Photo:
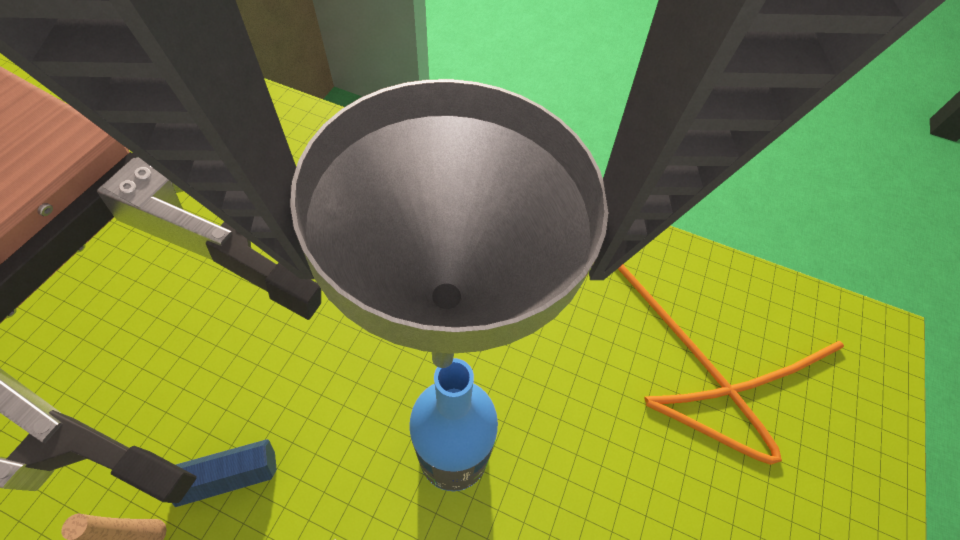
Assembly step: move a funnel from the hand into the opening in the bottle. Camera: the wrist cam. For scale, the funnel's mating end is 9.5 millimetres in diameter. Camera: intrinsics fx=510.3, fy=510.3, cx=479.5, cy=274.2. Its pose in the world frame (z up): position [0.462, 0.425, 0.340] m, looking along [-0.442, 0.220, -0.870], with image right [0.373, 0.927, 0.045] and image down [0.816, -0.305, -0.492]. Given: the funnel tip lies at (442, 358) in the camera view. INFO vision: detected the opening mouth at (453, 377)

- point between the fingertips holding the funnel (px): (453, 258)
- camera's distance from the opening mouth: 19.5 cm
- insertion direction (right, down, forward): [-0.04, 0.49, 0.87]
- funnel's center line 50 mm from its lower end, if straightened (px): (439, 293)
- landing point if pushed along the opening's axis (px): (443, 368)
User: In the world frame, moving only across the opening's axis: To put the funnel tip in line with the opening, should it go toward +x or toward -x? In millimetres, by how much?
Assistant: +x, 4.5 mm
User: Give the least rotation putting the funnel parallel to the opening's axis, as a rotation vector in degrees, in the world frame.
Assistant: [2, -1, 0]
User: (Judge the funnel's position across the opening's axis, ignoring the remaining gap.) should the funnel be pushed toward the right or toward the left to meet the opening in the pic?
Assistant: toward the right
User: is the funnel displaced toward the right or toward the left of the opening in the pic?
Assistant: toward the left
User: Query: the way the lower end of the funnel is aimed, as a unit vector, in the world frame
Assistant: [-0.01, -0.04, -1.00]
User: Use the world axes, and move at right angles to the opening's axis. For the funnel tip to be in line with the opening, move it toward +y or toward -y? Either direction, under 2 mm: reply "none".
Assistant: +y
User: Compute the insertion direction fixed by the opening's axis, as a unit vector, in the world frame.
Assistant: [0.00, 0.00, -1.00]
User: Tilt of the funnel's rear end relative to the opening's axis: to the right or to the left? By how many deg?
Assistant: right, 2°
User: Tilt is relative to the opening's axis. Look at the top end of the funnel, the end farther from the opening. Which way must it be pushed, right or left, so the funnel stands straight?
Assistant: Left
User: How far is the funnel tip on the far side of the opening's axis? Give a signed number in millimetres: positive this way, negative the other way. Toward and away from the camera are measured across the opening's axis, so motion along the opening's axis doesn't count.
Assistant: 3.4
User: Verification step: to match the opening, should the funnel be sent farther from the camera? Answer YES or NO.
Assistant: NO
